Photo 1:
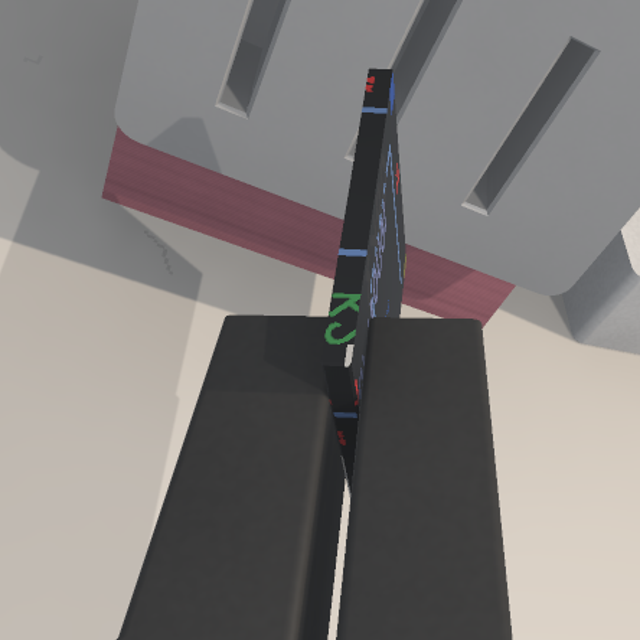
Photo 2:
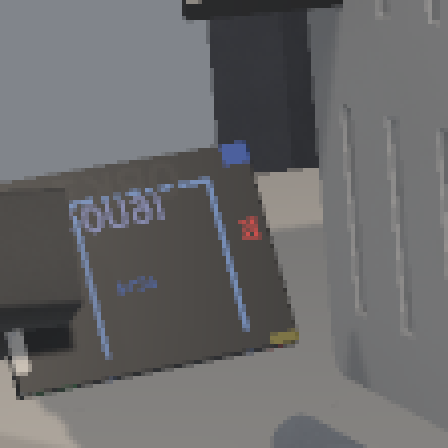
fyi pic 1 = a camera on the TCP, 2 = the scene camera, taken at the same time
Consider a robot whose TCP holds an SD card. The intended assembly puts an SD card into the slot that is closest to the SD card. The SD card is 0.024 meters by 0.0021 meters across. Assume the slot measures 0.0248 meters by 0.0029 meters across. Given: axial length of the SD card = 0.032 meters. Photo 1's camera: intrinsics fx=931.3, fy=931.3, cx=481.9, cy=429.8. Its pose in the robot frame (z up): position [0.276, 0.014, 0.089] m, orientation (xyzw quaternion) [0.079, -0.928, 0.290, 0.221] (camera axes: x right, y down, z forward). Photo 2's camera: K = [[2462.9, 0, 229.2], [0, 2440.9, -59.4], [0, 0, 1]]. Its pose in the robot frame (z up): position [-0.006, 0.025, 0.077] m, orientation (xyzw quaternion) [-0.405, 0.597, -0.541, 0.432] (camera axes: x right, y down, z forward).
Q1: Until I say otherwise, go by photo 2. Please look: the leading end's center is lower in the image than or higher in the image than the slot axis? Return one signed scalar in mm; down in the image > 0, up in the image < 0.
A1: -0.3
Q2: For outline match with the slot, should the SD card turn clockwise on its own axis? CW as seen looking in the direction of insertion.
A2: yes
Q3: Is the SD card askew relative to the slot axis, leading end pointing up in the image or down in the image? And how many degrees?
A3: 3.0° up
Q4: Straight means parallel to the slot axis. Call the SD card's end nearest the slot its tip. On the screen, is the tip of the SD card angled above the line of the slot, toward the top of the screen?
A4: Yes
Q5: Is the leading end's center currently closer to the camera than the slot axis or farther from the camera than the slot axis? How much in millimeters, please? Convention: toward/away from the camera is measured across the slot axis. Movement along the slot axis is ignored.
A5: 0.2 mm farther
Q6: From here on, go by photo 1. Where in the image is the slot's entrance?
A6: (401, 79)
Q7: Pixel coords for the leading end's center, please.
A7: (389, 173)
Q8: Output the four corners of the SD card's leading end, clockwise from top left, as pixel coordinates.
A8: (368, 67), (393, 68), (406, 257), (387, 257)
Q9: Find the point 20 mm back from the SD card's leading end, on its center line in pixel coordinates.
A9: (368, 334)
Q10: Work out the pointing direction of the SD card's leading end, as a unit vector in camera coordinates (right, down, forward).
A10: [0.04, -0.85, 0.53]
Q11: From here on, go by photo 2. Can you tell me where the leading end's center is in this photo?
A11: (270, 241)
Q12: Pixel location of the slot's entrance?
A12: (399, 227)
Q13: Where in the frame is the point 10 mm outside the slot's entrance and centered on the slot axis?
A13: (317, 237)
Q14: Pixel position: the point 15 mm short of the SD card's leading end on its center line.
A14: (143, 265)
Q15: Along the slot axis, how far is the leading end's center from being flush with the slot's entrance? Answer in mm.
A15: 15.6 mm
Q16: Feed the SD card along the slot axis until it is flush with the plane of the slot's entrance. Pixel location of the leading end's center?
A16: (399, 224)
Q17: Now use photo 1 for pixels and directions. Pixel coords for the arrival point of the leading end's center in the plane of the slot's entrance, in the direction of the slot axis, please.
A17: (400, 77)
